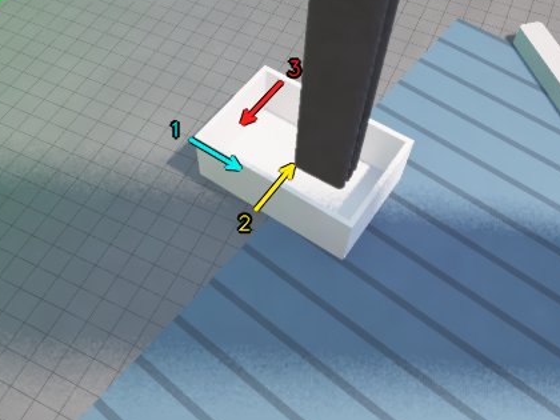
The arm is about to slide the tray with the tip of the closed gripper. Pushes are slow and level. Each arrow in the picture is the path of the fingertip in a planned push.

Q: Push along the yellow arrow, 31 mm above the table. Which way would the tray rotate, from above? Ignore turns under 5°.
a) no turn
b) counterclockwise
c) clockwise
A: a
